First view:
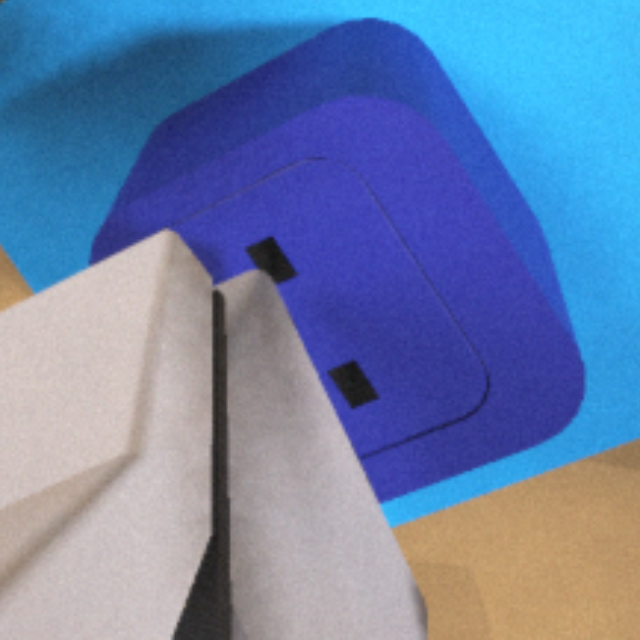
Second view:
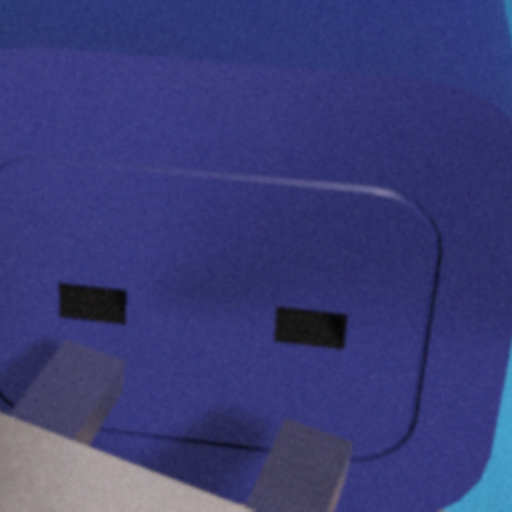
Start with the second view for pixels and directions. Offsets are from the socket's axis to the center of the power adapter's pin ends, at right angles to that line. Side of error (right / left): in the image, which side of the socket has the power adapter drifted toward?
Right
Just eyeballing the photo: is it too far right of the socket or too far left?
It's too far right.
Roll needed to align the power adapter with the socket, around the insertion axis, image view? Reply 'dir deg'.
ccw 4
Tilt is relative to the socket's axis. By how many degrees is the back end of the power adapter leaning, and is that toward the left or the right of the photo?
15°, toward the left.
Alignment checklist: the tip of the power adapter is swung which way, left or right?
right
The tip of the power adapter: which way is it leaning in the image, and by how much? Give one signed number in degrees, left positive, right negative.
-15°
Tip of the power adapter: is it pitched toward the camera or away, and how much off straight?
Away, 6°
